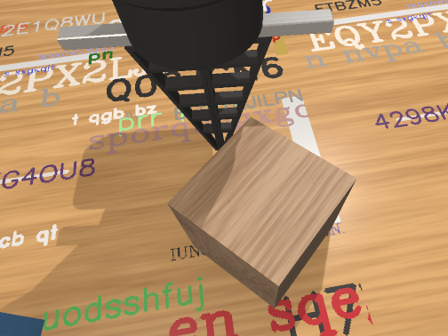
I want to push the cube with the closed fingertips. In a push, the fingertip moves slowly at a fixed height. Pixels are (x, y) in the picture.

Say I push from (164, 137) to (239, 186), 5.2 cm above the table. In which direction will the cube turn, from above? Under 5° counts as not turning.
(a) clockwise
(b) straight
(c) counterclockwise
b
